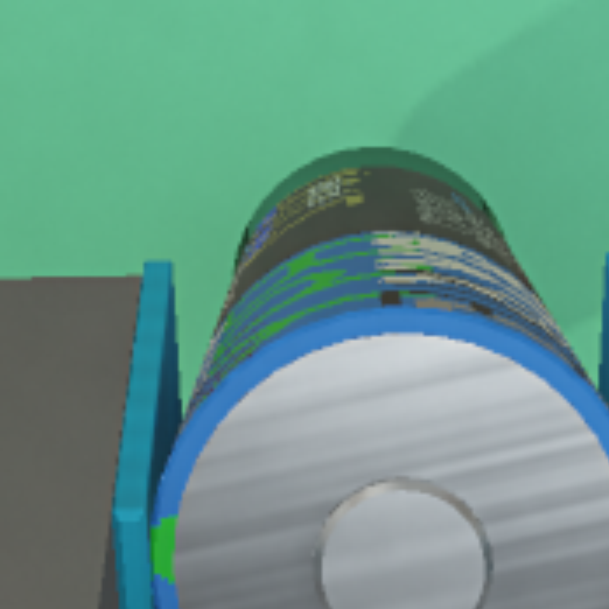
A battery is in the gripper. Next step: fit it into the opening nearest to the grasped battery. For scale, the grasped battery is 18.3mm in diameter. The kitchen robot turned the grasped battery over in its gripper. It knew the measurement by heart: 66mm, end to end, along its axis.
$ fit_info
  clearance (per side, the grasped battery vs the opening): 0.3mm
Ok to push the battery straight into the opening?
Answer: Yes. It's lined up and straight, so guide it straight in.
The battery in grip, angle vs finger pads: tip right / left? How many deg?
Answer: 0°
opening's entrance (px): (373, 291)
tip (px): (376, 313)
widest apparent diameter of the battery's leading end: 293 px
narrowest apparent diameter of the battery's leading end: 289 px
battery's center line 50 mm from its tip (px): (393, 477)
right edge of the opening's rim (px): (515, 291)
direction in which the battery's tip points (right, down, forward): [0.00, -0.27, 0.96]
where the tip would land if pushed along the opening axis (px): (373, 293)
